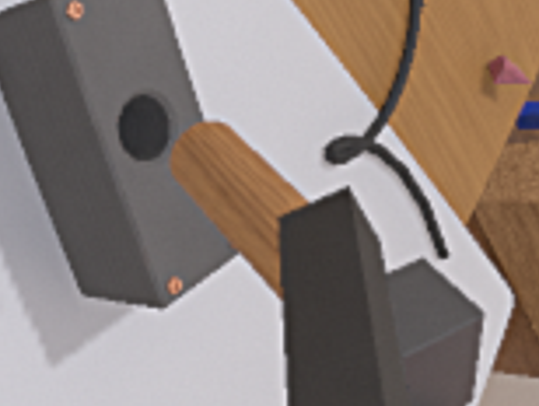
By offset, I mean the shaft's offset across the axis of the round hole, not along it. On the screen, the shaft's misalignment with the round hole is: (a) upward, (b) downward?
(b) downward

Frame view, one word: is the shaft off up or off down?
down

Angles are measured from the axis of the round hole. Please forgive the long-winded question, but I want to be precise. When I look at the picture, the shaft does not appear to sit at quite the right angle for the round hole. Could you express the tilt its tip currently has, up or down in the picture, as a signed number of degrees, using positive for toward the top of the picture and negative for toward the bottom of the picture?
+27°

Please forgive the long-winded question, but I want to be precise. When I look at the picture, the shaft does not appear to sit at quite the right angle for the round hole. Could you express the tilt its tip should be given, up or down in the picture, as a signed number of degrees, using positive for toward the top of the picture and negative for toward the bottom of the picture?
-27°

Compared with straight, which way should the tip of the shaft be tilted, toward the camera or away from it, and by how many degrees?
Toward the camera, 15°

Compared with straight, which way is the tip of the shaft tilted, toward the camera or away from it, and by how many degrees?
Away from the camera, 15°

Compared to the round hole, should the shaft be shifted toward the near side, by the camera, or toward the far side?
Toward the far side, 10.6 mm.
